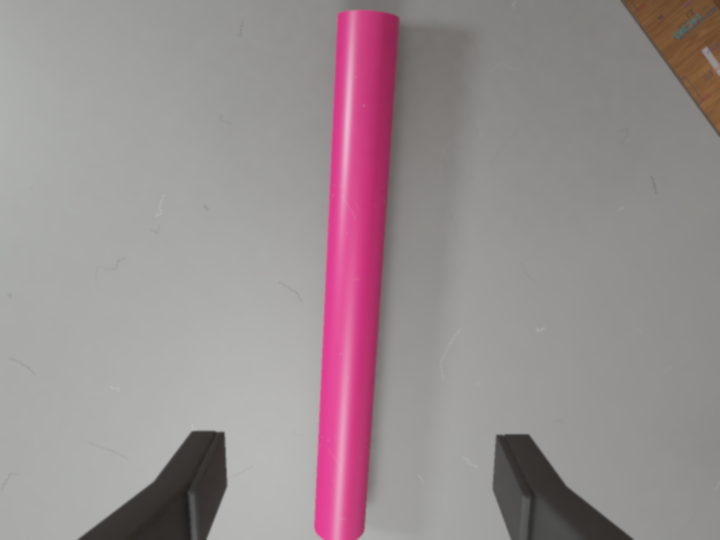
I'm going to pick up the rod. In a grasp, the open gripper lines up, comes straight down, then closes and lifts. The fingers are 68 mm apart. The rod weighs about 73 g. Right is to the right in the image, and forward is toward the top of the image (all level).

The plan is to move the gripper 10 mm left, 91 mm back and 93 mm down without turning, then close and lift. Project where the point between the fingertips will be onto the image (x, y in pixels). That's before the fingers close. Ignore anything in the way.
(337, 530)

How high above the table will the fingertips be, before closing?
7 mm

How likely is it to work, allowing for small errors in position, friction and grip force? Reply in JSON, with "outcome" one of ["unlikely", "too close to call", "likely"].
{"outcome": "too close to call"}
